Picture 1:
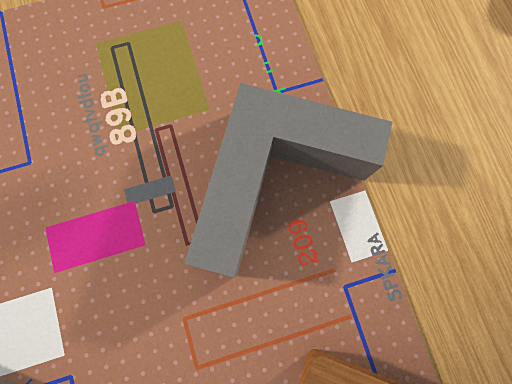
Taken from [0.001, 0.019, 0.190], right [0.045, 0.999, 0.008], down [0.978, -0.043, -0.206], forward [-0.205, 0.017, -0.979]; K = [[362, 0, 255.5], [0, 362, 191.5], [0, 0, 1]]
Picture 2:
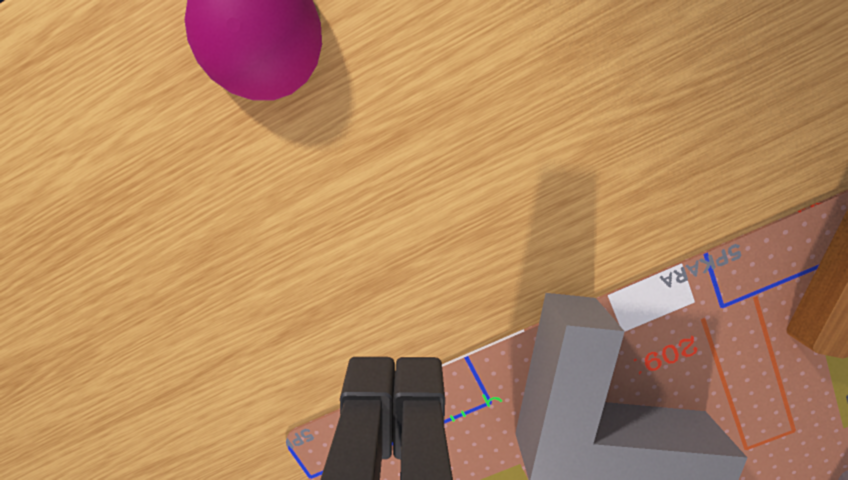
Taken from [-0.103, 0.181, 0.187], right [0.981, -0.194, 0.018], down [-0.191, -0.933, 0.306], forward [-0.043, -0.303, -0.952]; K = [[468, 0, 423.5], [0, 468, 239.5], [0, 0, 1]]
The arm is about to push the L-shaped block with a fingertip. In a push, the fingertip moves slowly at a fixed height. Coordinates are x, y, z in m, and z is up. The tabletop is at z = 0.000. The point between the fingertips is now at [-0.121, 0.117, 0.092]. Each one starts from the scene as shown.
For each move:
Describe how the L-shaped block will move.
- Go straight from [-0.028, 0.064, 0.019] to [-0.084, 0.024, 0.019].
It slides, and turns counterclockwise by about 50° (seen from above).
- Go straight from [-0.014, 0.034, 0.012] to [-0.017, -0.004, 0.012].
It slides, and turns clockwise by about 25° (seen from above).
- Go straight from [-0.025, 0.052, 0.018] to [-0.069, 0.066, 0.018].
It slides, and turns counterclockwise by about 25° (seen from above).
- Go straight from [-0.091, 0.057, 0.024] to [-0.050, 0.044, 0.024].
It slides, and turns clockwise by about 10° (seen from above).
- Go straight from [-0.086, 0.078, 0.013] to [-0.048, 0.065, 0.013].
It slides, and turns clockwise by about 25° (seen from above).
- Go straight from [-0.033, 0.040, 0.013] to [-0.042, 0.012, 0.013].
It slides, and turns clockwise by about 10° (seen from above).
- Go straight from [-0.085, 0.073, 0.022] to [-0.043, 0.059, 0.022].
It slides, and turns clockwise by about 30° (seen from above).
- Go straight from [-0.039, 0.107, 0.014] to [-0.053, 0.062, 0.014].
It slides, and turns counterclockwise by about 10° (seen from above).
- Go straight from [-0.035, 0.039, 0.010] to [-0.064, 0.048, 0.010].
It slides, and turns counterclockwise by about 10° (seen from above).
